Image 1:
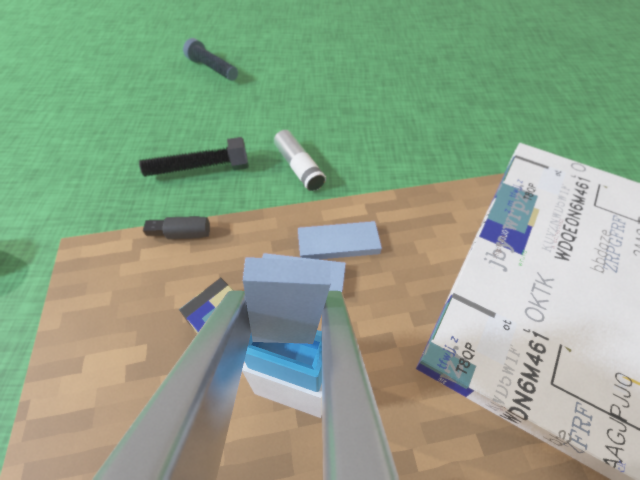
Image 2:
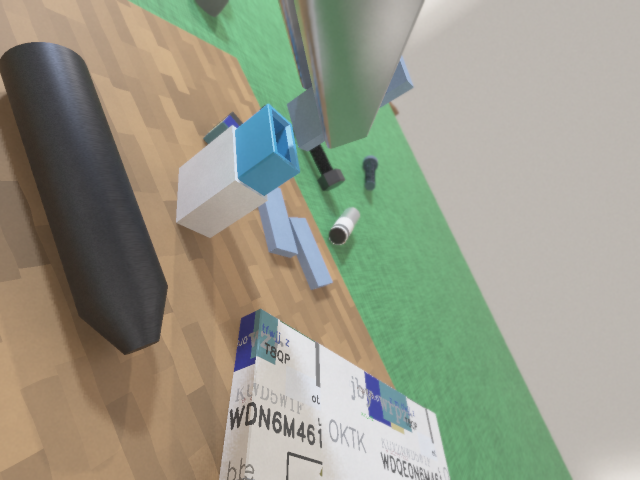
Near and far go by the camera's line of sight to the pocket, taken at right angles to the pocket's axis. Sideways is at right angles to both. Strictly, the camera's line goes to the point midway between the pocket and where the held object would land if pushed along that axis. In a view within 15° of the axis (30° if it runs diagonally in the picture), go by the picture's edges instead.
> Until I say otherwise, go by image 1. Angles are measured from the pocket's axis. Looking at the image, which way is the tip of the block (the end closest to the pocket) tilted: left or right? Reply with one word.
left
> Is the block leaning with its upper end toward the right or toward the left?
Its upper end is leaning toward the right.
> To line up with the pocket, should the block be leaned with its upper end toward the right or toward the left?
Its upper end should be leaned toward the left.
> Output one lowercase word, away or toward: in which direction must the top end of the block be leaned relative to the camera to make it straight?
away
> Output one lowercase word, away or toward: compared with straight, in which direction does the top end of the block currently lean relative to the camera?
toward
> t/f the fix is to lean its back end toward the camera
false
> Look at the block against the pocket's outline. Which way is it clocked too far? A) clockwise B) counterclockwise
B
